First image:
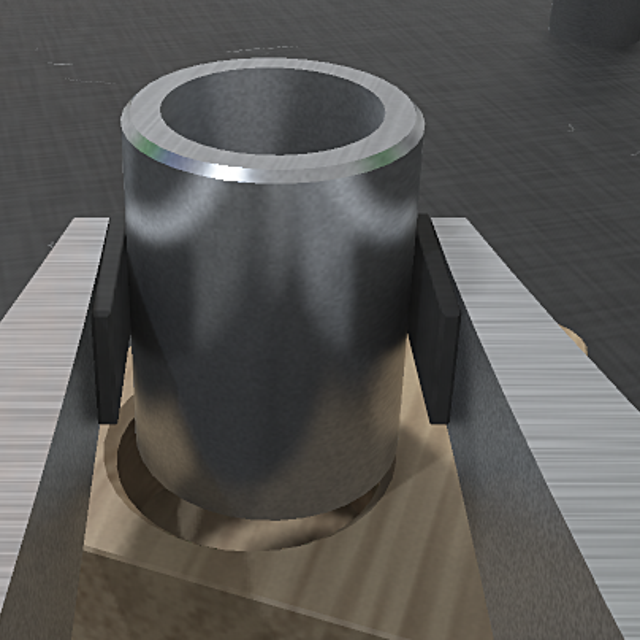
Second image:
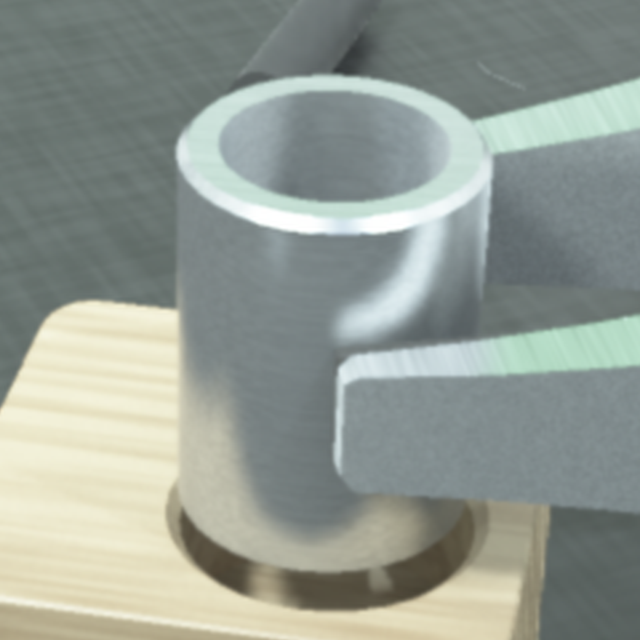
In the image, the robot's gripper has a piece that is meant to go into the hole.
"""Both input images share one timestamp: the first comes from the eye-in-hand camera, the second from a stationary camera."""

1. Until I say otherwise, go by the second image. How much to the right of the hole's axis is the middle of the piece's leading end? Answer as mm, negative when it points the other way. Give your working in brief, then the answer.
Leading end at (322, 484), hole at (327, 511)
Gap along the axis ≈ 2.8 mm
Pushed straight in, it lands at (321, 501)
Its miss has a component of 6.0 px left
Scale that way ≈ 7.46 px/mm
Offset = 6.0 / 7.46 = 0.8 mm
Final answer: -0.8
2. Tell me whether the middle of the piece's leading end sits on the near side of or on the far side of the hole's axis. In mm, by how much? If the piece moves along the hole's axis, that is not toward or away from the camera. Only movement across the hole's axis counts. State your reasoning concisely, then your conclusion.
The second image: leading end at (322, 484), hole at (327, 511)
The first image: leading end at (266, 426), hole at (249, 443)
Let g be the gap along the axis, d the offset away from the second image's camera, and s the offset to the right in the second image
s ≈ -0.8 mm
In the second image it looks 3.7 mm out along the axis: 0.81 g + 0.59 d = 3.7
In the first image it looks 2.5 mm across the axis (right is positive): 0.98 d - 0.18 s = 2.5
Solving: g = 2.8 mm, d = 2.4 mm
Final answer: far side, 2.4 mm
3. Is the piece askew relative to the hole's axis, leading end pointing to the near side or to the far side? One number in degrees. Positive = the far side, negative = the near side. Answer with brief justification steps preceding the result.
Leading end at (322, 484)
50 mm back along its center line: (334, 152)
If it were straight, that would be at (334, 152)
The difference has a component of 0.0 px to the far side
At about 3.94 px/mm, that's 0.0 / 3.94 = 0.0 mm
Its top leans asin(0.0 / 50) = 0° that way
Final answer: 0
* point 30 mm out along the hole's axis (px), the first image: (251, 269)
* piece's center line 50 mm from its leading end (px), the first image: (272, 114)
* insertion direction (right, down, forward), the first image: [0.00, 0.89, 0.45]
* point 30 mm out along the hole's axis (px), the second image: (334, 321)
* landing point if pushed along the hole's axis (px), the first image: (266, 441)
